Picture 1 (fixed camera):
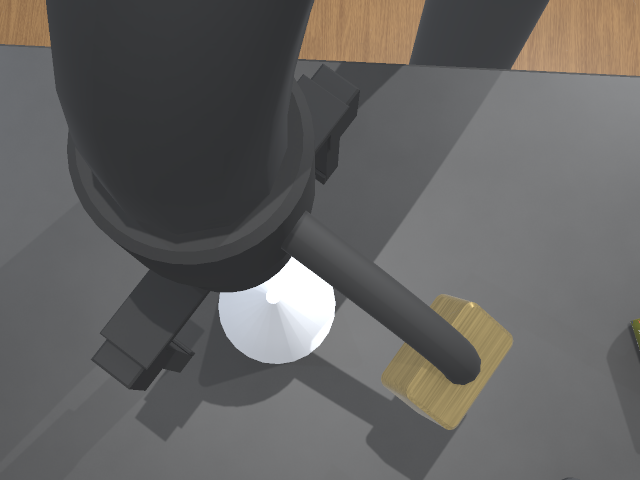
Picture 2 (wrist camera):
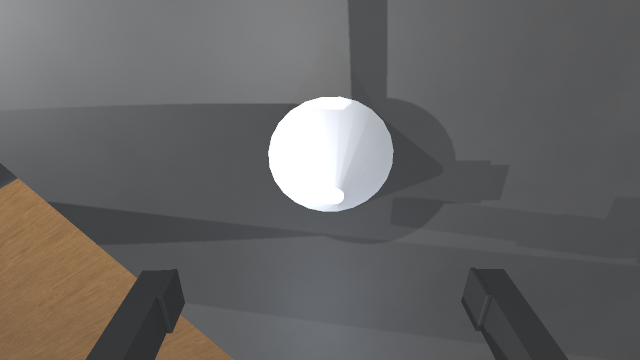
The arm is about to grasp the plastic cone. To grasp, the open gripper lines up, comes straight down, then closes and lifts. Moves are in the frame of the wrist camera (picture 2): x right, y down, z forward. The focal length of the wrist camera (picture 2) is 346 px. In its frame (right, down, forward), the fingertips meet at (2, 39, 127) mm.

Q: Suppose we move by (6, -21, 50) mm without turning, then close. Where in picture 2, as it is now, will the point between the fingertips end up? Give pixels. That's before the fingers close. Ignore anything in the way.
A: (334, 214)

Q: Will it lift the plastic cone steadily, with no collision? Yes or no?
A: No

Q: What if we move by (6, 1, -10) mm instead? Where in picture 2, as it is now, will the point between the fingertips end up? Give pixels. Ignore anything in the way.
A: (343, 295)

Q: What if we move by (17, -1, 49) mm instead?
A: (355, 253)

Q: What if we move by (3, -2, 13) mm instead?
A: (331, 271)

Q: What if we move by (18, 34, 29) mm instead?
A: (364, 340)

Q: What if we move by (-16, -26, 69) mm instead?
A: (294, 201)

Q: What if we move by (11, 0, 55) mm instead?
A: (343, 253)

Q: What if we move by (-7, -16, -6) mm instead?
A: (304, 244)
